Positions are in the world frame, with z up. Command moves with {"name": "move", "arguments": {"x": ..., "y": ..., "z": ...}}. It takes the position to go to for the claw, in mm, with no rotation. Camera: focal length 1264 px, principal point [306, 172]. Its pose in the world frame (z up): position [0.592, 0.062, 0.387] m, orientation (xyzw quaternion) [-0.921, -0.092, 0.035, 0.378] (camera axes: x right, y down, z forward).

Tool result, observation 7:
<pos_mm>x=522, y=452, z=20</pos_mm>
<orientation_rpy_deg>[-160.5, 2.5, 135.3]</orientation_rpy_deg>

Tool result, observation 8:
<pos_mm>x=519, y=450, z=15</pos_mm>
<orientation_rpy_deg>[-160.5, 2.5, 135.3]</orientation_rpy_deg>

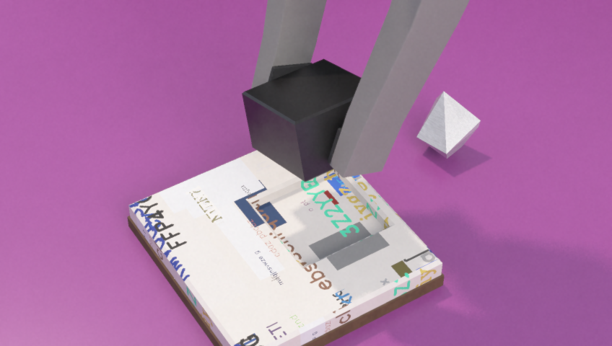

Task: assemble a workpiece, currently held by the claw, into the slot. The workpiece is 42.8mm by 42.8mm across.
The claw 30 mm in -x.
{"name": "move", "arguments": {"x": 489, "y": 450, "z": 15}}
